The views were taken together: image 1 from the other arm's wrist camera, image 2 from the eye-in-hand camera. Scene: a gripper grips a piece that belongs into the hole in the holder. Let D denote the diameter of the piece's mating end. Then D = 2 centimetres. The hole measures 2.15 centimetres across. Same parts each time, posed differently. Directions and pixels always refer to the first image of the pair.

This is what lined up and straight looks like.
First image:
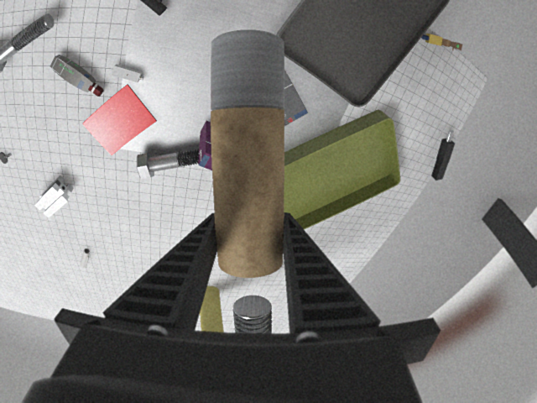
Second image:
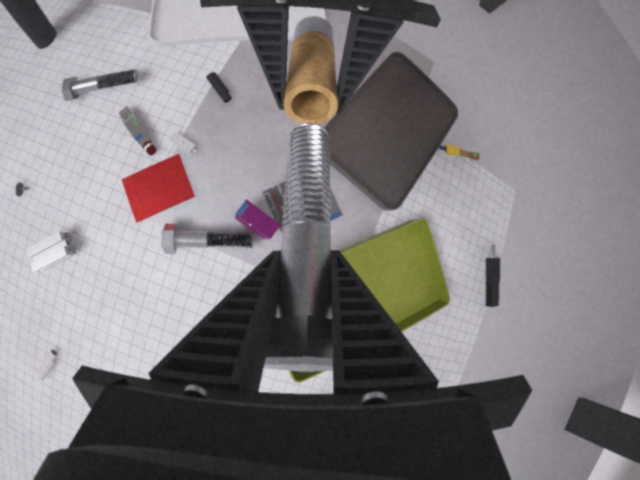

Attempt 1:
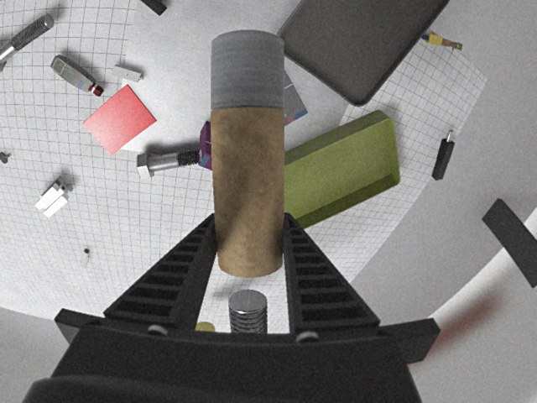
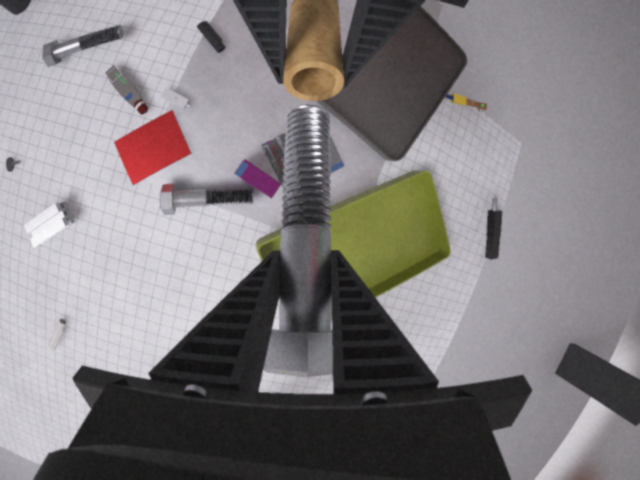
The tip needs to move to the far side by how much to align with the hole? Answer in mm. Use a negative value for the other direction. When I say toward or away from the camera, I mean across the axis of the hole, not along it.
-0.4

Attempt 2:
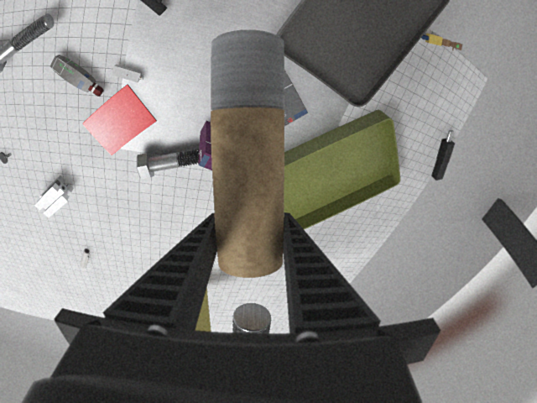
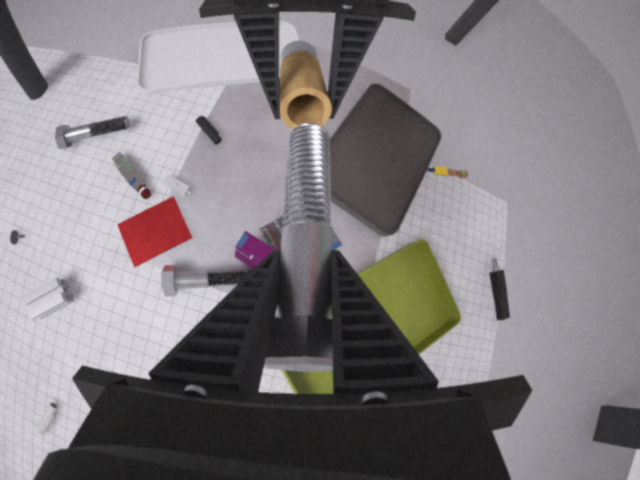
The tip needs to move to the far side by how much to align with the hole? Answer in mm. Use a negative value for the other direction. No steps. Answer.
1.8
